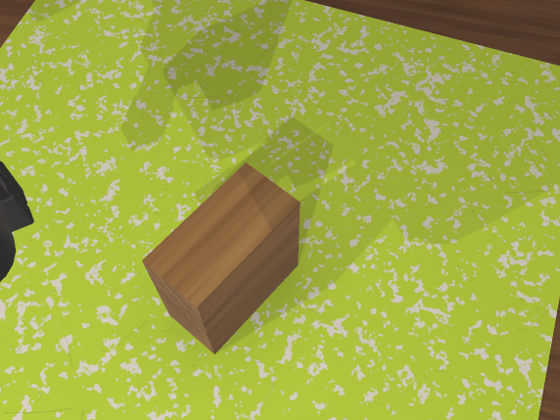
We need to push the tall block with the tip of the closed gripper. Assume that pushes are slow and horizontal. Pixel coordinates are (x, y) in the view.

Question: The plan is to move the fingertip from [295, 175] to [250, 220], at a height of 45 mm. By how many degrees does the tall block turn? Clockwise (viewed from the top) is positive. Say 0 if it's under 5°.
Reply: 0
